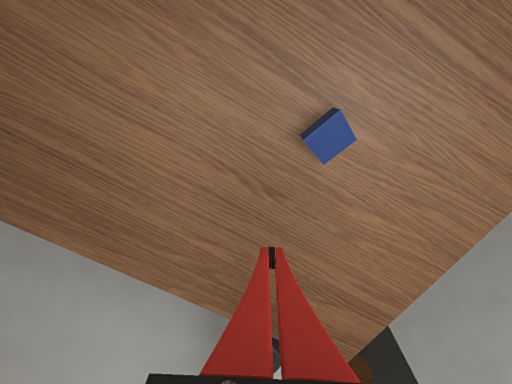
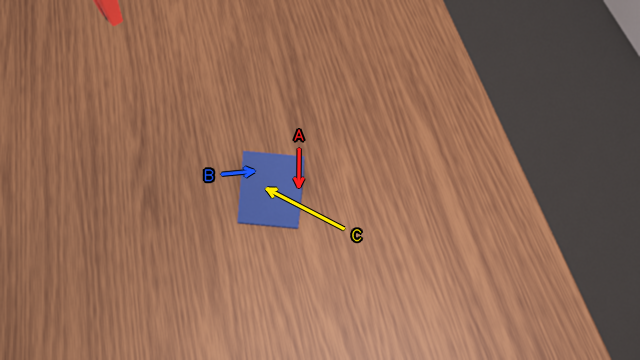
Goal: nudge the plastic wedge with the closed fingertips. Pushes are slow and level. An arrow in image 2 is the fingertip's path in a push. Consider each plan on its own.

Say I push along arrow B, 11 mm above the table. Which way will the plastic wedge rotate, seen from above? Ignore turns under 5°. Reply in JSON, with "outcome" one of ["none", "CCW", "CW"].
{"outcome": "CW"}

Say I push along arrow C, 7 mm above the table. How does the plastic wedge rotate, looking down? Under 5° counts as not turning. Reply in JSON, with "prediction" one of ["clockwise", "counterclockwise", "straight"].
{"prediction": "clockwise"}
